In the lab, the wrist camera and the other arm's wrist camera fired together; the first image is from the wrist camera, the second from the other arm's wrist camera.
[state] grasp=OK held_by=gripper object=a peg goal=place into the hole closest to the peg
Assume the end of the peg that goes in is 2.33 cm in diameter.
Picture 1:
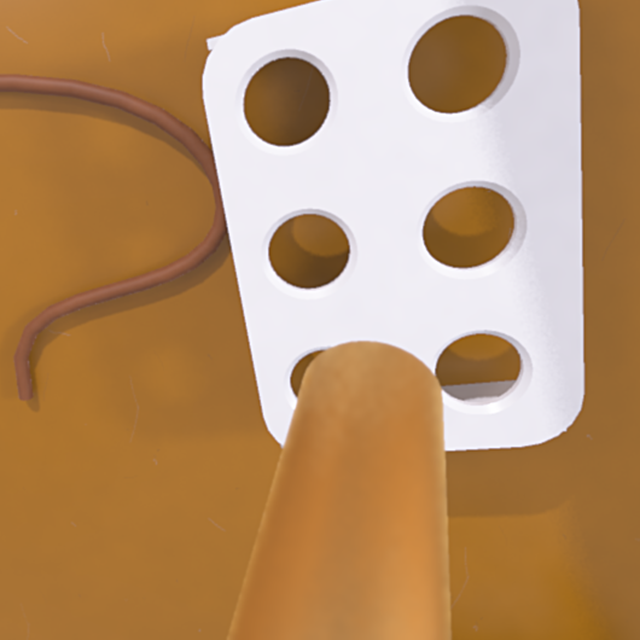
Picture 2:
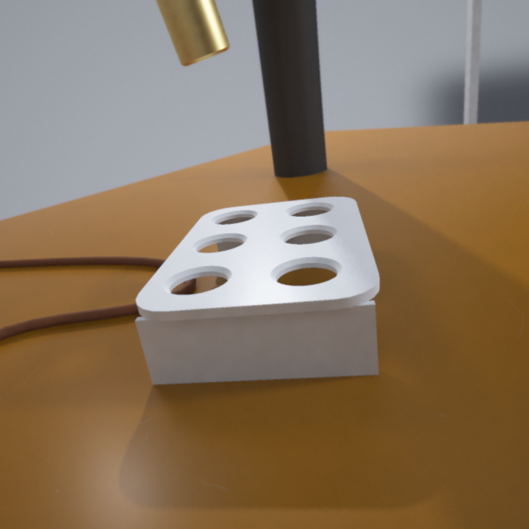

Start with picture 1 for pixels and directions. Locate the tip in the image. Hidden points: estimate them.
(370, 392)

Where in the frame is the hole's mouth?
(308, 255)

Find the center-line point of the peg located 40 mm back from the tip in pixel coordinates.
(344, 590)

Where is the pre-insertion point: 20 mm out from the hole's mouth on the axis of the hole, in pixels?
(308, 274)

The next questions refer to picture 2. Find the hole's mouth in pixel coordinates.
(219, 242)

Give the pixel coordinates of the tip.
(206, 58)

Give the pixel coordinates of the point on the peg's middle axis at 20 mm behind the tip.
(188, 8)

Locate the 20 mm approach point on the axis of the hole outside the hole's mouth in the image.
(212, 205)

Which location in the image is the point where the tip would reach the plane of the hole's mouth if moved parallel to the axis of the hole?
(237, 242)

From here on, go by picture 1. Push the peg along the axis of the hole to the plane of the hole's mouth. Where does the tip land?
(342, 256)

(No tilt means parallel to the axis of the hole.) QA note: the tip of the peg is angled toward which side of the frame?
Right

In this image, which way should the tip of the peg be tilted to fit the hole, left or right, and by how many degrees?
Left, 10 degrees

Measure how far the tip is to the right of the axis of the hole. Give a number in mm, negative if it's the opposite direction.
10

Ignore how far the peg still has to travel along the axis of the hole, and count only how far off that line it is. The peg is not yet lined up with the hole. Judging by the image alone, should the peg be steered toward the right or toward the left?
Toward the left

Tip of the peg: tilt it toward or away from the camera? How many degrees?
Away, 8°

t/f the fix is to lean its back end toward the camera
true

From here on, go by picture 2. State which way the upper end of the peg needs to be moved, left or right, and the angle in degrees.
Right, 12 degrees
